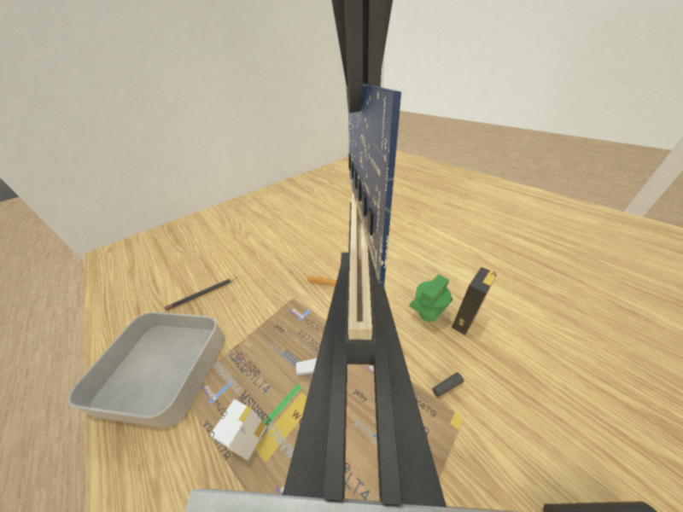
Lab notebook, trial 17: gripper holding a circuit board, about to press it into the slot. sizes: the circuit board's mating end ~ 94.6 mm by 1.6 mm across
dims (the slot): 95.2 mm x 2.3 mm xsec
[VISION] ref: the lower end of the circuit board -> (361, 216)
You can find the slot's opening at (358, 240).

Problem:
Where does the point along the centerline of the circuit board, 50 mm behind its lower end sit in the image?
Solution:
(362, 86)
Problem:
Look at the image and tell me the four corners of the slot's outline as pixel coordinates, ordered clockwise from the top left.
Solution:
(356, 196), (360, 196), (362, 317), (356, 317)
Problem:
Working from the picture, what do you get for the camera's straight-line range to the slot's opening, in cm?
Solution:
12.5 cm
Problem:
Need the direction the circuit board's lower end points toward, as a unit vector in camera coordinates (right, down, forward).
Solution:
[0.05, 0.80, 0.59]
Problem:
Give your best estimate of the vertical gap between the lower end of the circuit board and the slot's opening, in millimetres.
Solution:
13.6 mm
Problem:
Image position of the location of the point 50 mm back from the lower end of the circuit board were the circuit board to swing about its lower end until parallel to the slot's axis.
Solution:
(360, 88)
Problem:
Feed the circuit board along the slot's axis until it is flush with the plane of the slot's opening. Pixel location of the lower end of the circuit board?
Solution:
(361, 239)
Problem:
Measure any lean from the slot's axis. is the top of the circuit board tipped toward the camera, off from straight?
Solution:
no
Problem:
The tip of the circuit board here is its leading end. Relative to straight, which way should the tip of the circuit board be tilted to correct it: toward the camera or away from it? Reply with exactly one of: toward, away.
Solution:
away
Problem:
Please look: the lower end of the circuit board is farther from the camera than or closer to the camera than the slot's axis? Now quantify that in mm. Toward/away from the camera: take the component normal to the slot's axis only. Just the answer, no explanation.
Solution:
Farther, 0.5 mm
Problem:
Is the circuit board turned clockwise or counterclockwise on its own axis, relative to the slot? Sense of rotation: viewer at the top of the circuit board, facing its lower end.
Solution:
Counterclockwise
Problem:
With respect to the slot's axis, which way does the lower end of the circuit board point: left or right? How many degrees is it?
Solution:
Left, 0.7°
